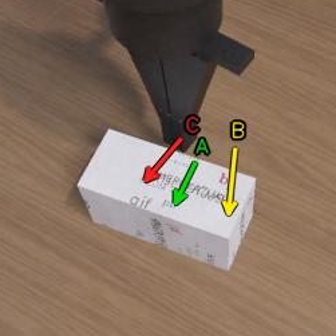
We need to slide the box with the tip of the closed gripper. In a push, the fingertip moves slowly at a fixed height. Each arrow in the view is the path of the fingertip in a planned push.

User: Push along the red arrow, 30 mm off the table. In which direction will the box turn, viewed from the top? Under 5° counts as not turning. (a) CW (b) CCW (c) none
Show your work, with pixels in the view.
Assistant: The push goes from (180, 139) to (146, 180).
In the view, it goes mostly down.
The center of mass is at (169, 201). Projected to the push's height, it's at (169, 196).
The push's line passes left of the center of mass.
Pushing down, left of the center of mass, turns it counterclockwise.
Answer: b
